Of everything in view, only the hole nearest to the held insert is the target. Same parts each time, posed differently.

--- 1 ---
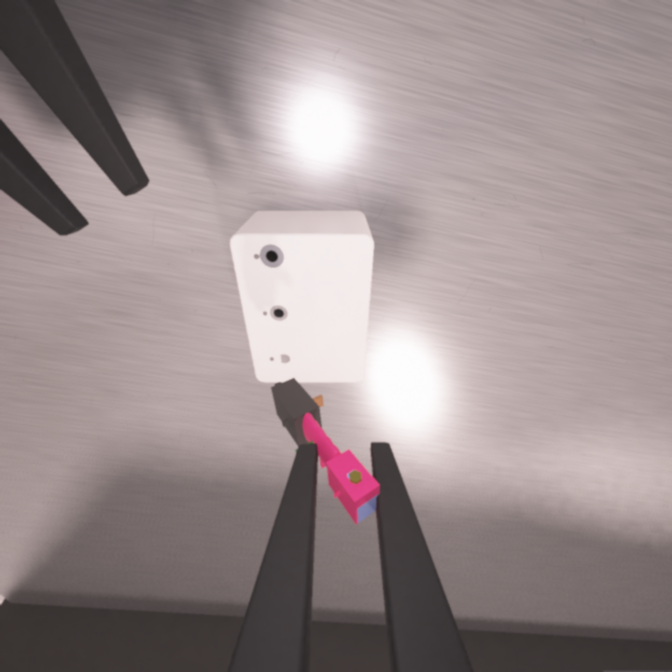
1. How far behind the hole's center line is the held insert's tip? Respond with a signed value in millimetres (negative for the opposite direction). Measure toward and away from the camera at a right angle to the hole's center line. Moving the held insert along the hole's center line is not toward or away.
-3.8
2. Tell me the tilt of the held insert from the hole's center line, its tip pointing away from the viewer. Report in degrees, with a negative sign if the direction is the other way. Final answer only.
15
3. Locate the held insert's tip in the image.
[278, 386]
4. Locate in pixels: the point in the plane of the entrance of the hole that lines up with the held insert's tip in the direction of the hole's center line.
[285, 352]
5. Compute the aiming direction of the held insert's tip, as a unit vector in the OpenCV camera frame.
[-0.54, -0.40, 0.74]

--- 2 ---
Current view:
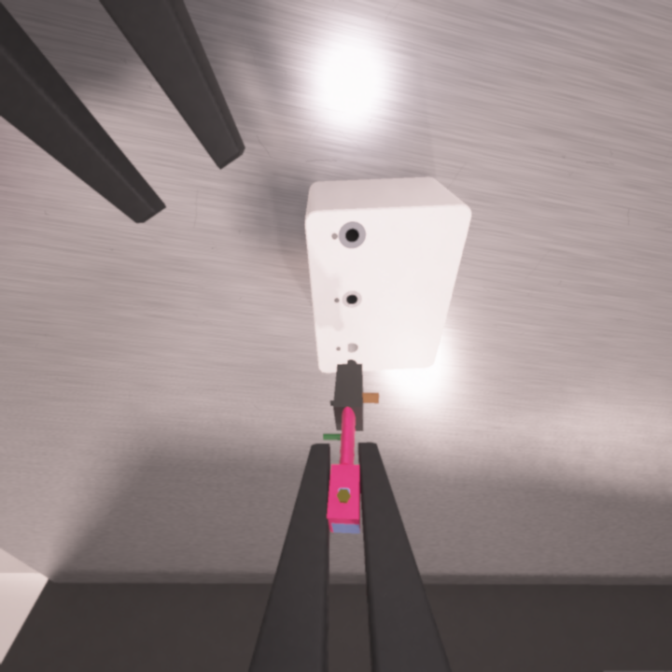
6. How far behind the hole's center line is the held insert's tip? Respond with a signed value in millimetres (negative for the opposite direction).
-1.1
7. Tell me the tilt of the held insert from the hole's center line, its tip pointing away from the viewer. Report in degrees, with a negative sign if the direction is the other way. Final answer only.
0
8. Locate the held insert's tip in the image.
[351, 363]
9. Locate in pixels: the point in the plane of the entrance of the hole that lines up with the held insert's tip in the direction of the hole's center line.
[349, 346]
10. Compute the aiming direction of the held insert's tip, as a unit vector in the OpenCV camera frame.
[0.07, -0.64, 0.76]

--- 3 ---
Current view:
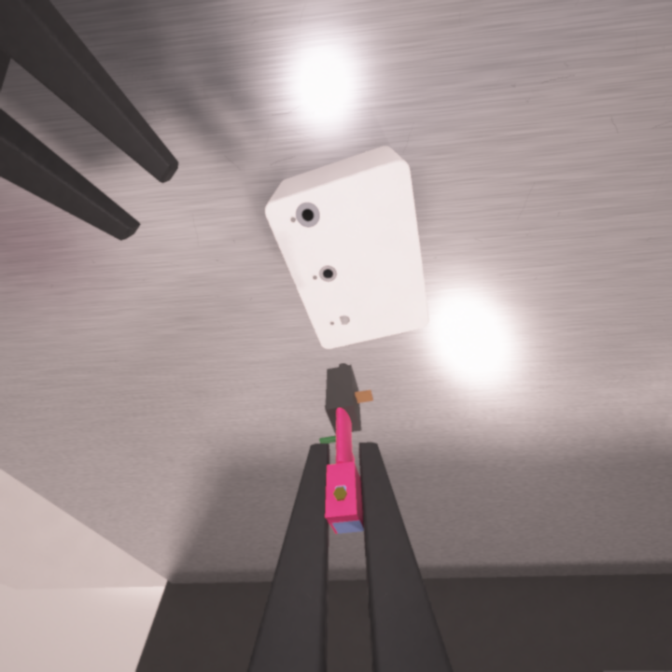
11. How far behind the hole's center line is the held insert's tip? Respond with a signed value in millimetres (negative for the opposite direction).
4.7
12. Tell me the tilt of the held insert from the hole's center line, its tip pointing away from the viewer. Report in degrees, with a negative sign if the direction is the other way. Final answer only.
1
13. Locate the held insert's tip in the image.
[343, 367]
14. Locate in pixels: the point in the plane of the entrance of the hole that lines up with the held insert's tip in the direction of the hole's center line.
[342, 328]
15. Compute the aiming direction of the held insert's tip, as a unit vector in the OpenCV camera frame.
[0.01, -0.60, 0.80]

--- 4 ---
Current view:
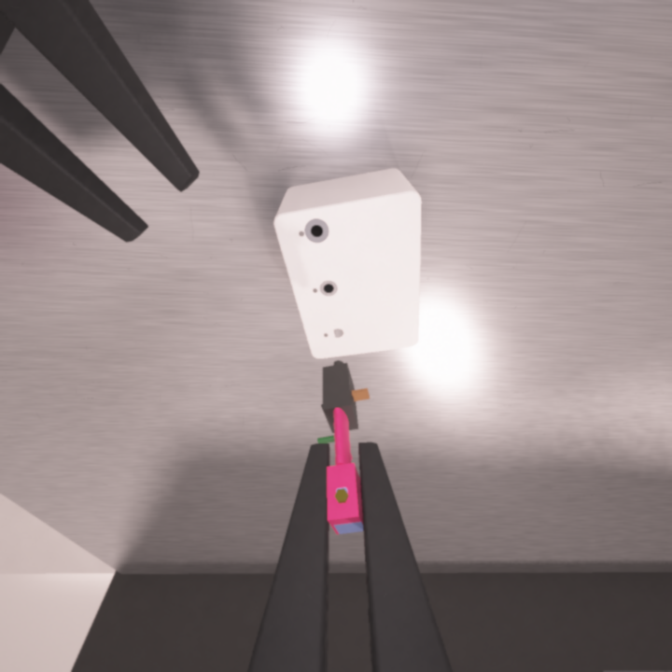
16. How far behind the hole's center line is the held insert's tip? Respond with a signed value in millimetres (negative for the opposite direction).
-3.3
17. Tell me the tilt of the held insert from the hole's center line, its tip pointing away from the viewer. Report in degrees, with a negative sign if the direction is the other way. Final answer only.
0
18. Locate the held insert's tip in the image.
[338, 364]
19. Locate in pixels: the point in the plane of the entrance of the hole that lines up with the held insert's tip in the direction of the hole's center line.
[337, 327]
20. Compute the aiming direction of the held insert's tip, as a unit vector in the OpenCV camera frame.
[-0.03, -0.63, 0.77]

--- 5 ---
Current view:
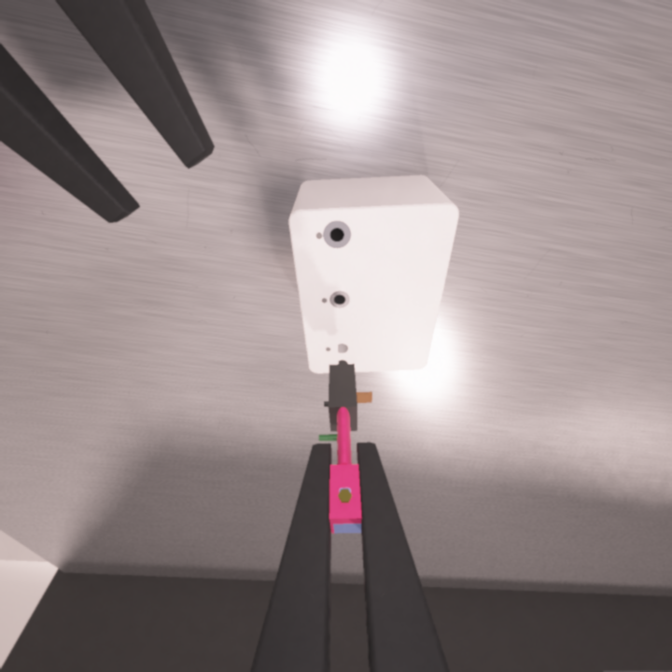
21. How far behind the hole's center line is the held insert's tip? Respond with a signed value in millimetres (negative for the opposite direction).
0.0
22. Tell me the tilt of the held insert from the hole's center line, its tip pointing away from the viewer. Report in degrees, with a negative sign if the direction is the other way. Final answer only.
0
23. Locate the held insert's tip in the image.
[342, 364]
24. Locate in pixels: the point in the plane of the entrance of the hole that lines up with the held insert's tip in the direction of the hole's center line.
[341, 348]
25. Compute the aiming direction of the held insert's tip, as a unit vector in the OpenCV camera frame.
[0.00, -0.64, 0.77]

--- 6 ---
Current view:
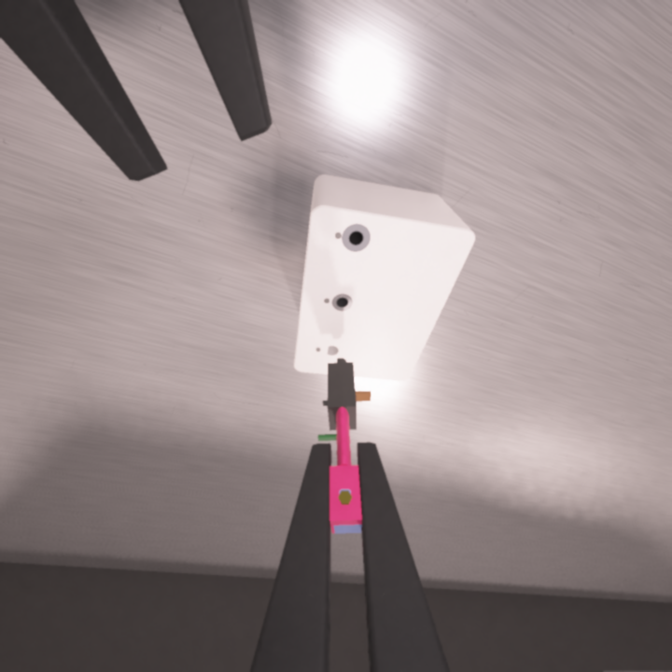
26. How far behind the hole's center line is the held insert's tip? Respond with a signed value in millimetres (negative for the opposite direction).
-0.7
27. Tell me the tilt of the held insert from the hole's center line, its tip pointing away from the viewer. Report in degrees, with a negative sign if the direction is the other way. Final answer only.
-1
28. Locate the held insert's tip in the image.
[340, 361]
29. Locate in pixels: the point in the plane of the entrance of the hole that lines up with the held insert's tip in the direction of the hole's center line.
[340, 349]
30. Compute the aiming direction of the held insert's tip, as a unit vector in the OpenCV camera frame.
[-0.01, -0.66, 0.75]

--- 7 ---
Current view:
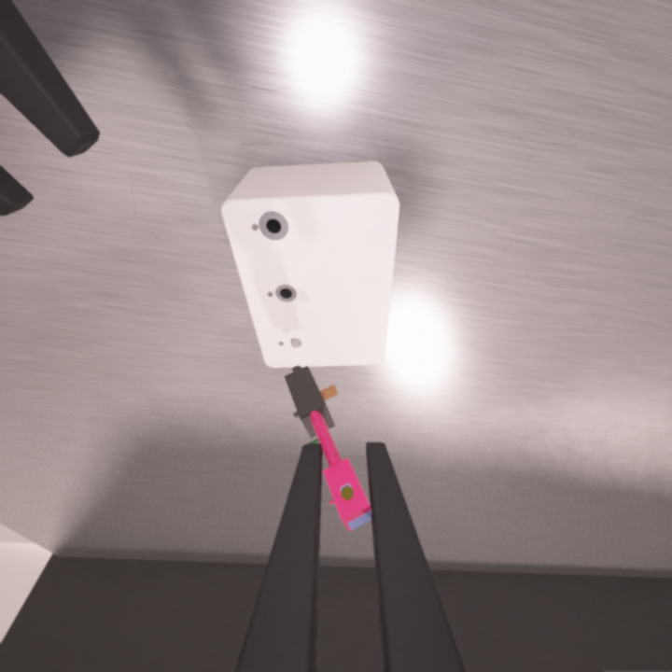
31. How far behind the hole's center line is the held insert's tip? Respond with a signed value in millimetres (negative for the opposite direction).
3.6
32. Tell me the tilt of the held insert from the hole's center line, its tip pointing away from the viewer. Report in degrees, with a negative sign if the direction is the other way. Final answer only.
7
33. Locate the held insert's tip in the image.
[296, 369]
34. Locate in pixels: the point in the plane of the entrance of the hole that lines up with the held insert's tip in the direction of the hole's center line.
[298, 349]
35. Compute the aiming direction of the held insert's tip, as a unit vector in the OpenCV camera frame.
[-0.37, -0.58, 0.72]

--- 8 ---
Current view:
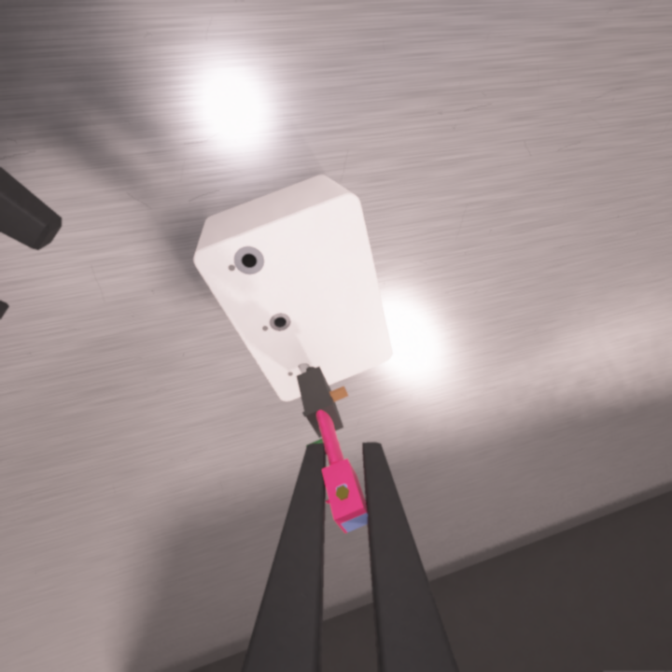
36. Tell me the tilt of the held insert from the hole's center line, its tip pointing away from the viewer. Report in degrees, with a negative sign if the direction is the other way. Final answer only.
0
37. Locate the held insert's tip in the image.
[310, 370]
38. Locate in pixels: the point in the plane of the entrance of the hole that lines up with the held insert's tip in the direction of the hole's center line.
[309, 367]
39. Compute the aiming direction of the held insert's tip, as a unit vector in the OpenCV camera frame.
[-0.25, -0.56, 0.79]
